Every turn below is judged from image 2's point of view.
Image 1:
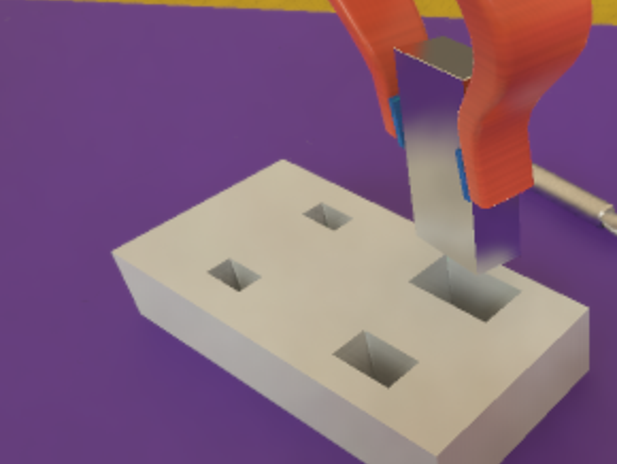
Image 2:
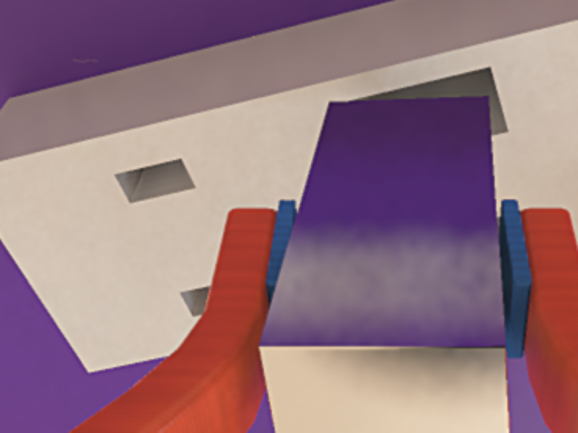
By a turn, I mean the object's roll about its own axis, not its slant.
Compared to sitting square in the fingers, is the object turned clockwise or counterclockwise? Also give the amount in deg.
Counterclockwise, 5°
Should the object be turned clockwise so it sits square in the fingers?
Yes
